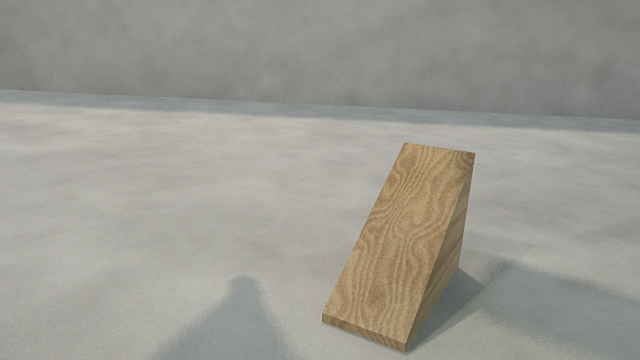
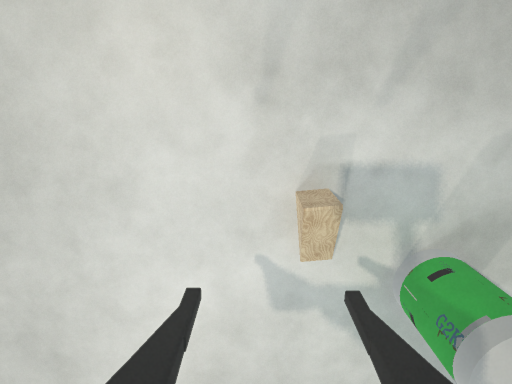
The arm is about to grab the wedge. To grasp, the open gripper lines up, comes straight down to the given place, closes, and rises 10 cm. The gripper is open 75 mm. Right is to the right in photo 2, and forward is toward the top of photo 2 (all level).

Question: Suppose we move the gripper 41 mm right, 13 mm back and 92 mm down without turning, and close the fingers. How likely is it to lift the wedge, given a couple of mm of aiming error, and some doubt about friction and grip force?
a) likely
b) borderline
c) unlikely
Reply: a

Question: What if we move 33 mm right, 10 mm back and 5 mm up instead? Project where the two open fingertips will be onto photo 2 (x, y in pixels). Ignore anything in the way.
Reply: (263, 316) and (408, 319)

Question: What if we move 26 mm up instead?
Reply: (191, 325) and (359, 328)

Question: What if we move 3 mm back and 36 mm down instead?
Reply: (211, 265) and (329, 267)

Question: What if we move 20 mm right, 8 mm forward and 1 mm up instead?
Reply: (239, 281) and (385, 284)
